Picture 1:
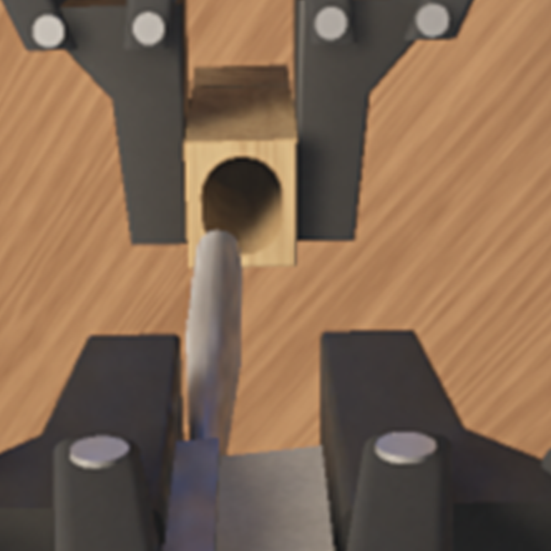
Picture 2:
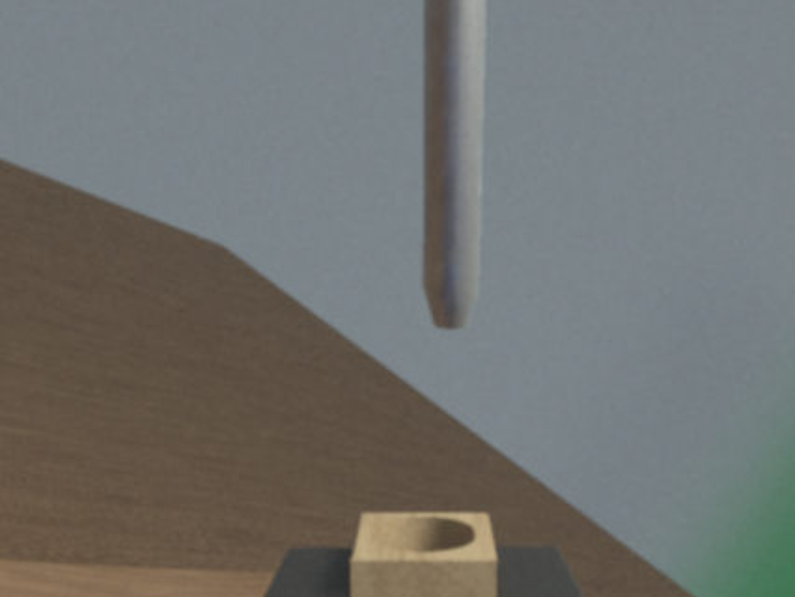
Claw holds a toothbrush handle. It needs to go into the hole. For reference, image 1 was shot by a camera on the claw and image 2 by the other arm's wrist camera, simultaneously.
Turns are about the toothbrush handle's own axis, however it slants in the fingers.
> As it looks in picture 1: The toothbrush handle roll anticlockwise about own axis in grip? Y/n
yes
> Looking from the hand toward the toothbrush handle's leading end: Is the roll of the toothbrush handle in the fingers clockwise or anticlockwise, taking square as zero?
anticlockwise
